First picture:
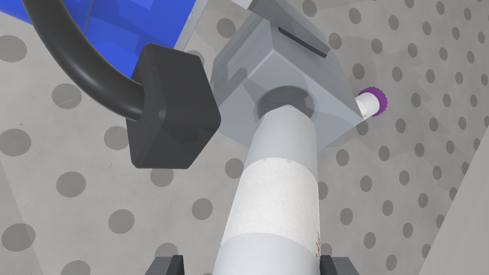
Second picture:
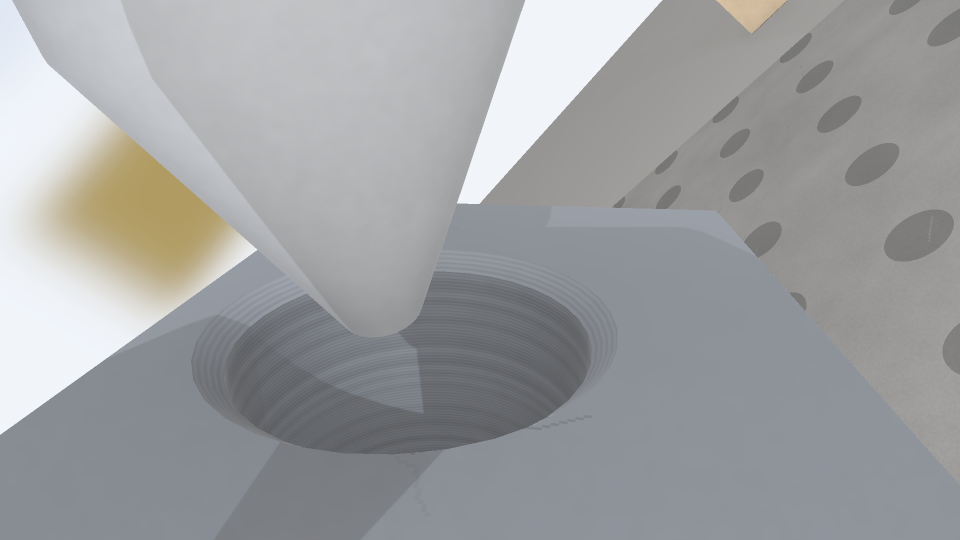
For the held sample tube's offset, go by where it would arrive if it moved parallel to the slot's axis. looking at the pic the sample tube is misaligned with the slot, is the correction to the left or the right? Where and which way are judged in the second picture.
to the right

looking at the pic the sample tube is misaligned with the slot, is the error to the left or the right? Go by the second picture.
to the left

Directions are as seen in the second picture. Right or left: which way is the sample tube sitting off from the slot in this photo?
left

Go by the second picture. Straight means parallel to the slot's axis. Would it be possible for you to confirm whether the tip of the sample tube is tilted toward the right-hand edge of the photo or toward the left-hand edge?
It is tilted toward the right-hand edge.

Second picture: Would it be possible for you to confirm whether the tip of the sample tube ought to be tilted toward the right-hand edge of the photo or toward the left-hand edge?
It ought to be tilted toward the left-hand edge.

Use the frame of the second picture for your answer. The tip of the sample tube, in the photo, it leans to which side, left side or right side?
right

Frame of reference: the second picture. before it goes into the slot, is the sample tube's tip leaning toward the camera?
no
